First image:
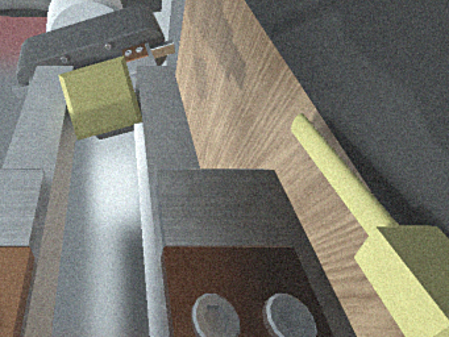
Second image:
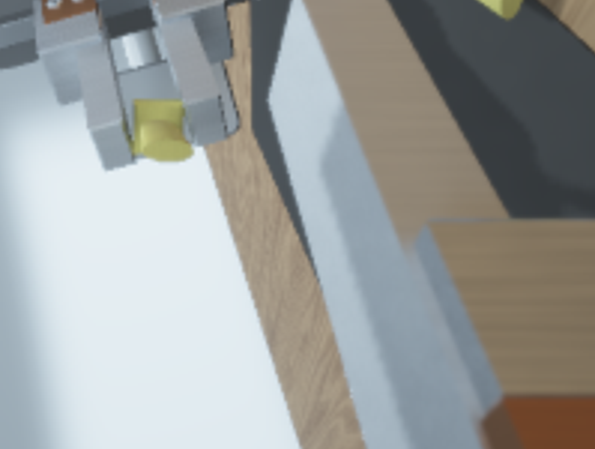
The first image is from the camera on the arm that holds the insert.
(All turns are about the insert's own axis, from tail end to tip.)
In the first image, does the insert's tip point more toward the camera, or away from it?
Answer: Away
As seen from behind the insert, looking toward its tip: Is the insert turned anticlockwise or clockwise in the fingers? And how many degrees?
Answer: 16° anticlockwise
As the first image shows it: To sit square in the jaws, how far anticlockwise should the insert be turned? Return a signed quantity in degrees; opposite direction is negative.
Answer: -16
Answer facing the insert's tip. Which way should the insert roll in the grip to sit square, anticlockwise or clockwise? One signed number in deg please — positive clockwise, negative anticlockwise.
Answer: -16
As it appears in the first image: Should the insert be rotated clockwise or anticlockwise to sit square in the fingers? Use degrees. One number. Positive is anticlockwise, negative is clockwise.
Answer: -16
